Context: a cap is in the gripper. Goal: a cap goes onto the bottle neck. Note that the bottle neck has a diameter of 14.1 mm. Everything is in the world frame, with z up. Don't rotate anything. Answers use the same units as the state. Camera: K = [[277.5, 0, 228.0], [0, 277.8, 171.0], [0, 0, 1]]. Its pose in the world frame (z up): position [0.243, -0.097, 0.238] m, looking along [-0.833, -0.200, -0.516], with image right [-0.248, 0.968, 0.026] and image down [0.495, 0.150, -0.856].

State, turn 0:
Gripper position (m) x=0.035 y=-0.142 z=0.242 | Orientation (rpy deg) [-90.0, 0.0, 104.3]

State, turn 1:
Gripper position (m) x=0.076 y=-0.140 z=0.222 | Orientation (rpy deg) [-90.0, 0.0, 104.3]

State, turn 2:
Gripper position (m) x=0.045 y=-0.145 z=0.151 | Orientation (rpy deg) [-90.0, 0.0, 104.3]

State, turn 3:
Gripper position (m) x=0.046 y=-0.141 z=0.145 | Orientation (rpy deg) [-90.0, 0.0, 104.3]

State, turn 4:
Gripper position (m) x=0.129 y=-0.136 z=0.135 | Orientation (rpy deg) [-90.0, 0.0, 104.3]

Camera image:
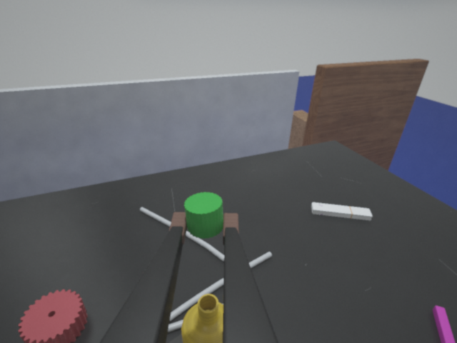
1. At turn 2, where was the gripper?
x=0.045 y=-0.145 z=0.151
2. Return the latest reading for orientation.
[-90.0, 0.0, 104.3]
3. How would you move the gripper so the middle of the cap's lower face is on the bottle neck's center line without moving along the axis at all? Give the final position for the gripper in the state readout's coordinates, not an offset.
x=0.130 y=-0.135 z=0.135
